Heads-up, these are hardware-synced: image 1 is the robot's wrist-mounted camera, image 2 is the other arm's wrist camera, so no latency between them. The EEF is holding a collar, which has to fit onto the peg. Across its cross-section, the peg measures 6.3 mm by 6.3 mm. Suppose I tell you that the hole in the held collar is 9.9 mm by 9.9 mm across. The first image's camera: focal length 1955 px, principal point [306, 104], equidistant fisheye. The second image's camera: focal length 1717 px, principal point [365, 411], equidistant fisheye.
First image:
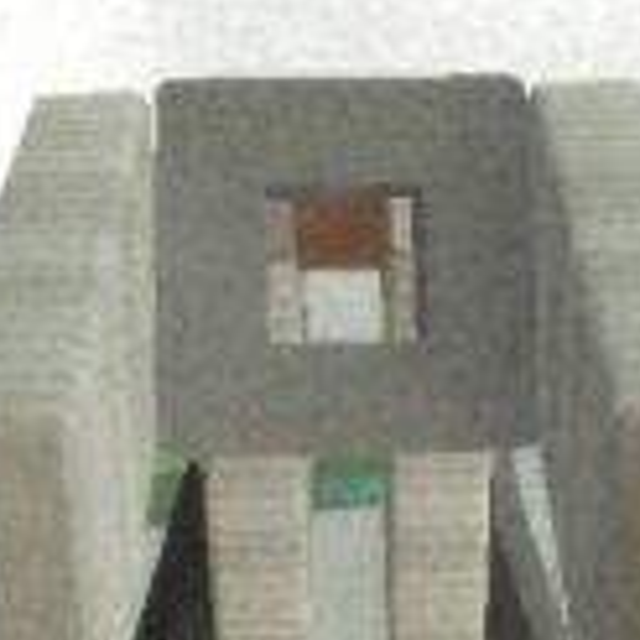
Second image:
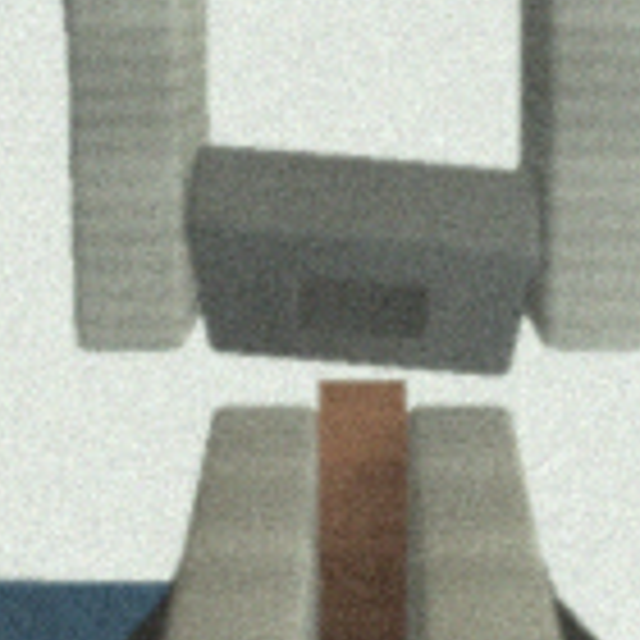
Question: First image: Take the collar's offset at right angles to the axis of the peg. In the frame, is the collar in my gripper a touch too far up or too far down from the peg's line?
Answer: down

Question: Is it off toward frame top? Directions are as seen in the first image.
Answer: No

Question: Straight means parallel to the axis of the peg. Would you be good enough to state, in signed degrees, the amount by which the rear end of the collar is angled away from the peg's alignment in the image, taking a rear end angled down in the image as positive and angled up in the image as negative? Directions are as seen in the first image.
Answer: -12°

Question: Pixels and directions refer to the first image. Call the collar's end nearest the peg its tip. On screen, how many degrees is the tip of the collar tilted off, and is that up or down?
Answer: 12°, down

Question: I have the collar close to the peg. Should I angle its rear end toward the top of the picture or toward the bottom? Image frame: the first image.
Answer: Bottom

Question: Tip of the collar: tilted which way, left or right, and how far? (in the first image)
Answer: 5° to the left

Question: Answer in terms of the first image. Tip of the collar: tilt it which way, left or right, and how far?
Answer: 5° to the right

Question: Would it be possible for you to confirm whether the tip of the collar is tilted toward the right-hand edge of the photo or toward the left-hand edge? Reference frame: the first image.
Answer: It is tilted toward the left-hand edge.
